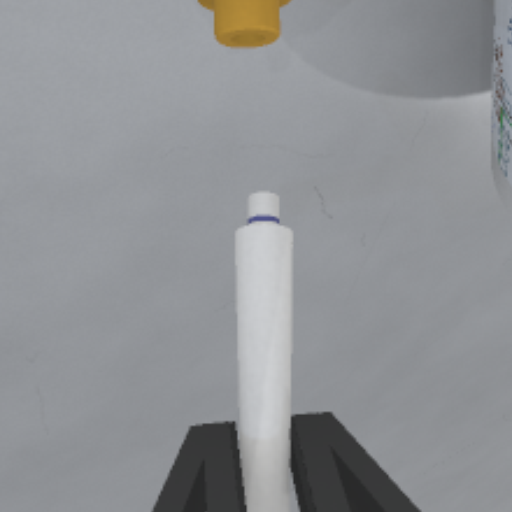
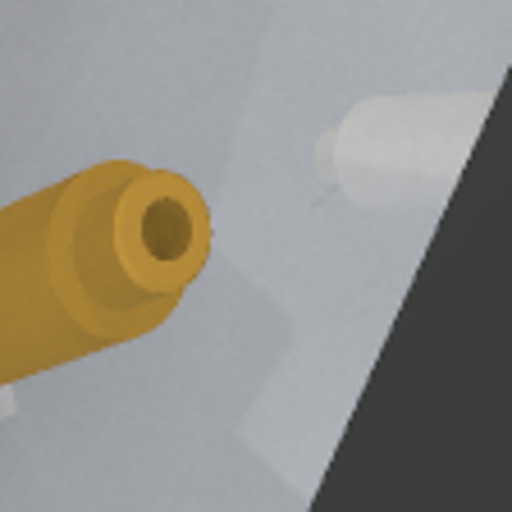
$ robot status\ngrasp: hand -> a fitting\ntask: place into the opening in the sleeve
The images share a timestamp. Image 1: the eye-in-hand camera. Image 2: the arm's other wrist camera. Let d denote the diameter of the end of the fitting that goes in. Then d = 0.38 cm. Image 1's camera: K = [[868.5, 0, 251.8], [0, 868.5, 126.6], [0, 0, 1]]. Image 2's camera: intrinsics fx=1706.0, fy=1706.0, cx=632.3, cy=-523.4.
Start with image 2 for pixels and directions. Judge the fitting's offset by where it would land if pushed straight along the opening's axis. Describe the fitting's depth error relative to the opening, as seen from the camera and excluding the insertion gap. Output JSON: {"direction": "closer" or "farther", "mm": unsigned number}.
{"direction": "closer", "mm": 1.2}
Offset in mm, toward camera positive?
1.2 mm
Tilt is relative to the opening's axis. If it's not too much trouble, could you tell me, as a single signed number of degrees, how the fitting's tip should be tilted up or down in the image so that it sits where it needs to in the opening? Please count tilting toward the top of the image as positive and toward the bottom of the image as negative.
-10°
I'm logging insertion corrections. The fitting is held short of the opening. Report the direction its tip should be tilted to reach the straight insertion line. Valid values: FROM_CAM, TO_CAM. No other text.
TO_CAM
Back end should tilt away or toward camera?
away
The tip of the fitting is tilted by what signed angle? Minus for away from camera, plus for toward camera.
-8°
